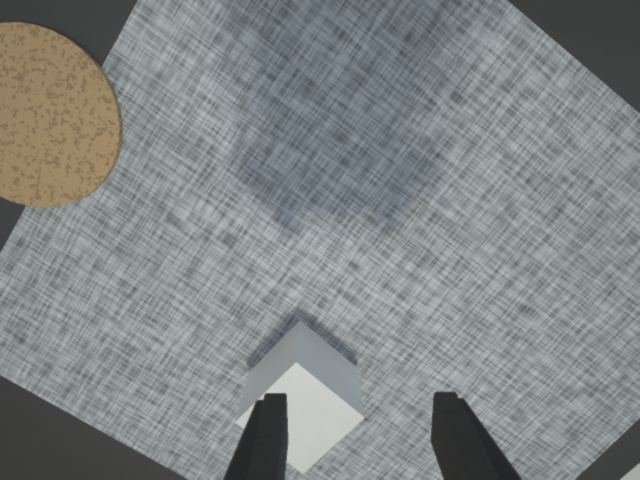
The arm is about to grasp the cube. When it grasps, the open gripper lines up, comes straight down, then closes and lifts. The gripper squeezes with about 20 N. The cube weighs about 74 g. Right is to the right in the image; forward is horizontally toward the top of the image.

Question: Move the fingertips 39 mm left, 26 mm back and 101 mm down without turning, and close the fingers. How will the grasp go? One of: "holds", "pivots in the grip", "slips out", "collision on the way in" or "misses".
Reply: collision on the way in

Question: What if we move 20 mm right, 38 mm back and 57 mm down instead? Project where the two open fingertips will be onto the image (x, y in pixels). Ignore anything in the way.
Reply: (347, 408) and (440, 407)

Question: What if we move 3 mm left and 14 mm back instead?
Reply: (279, 462) and (418, 460)

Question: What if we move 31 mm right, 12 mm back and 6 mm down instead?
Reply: (395, 438) and (529, 437)

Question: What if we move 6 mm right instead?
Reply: (310, 418) and (453, 417)
